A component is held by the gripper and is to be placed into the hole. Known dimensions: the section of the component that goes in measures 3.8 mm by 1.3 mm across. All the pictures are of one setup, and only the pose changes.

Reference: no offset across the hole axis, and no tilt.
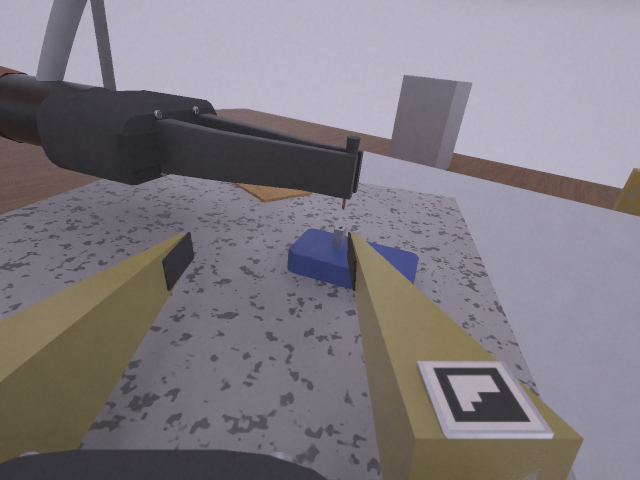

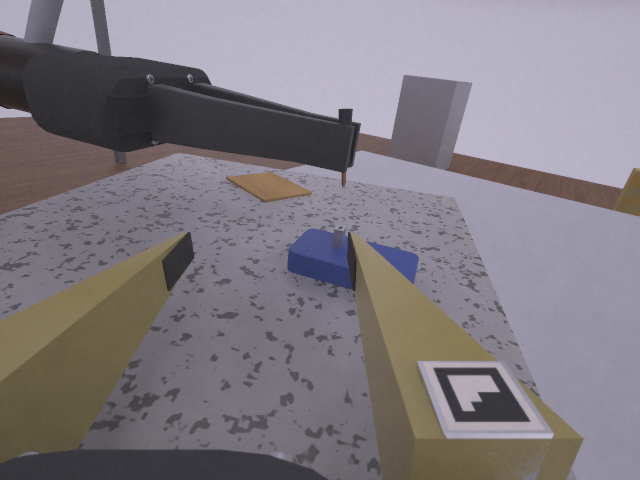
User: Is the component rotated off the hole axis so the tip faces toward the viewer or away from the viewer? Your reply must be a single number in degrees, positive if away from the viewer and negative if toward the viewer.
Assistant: -4
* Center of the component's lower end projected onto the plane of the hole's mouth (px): (337, 226)

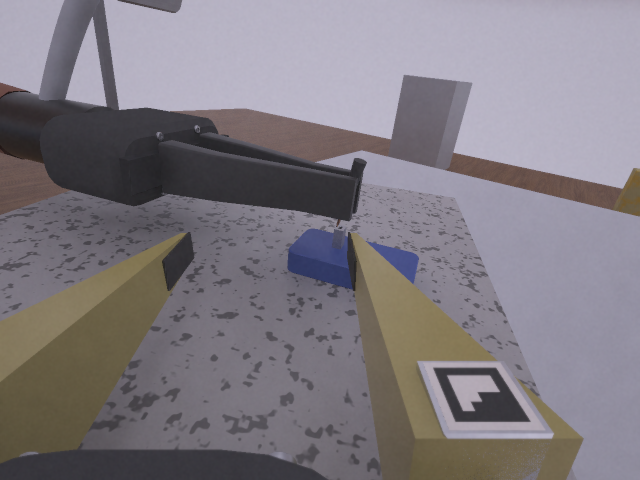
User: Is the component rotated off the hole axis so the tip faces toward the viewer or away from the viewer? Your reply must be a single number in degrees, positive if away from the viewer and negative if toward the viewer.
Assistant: 3
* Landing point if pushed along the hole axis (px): (336, 228)
